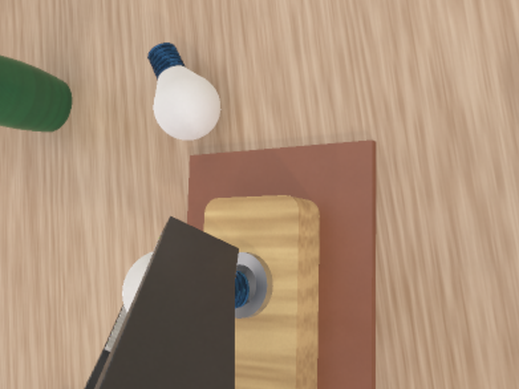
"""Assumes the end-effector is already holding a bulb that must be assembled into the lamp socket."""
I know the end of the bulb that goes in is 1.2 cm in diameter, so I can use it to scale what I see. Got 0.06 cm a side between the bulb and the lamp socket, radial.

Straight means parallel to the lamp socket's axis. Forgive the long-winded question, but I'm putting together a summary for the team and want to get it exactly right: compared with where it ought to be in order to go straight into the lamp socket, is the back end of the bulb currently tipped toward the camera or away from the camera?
Away
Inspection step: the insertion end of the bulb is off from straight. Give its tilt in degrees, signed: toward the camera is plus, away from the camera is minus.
19°
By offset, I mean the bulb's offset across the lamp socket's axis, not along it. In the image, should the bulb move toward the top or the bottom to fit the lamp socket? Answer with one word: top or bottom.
top
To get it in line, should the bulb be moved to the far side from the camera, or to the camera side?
To the far side from the camera, 2 mm.
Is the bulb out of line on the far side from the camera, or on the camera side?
On the camera side, 2 mm.
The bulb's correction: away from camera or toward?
Away from the camera.
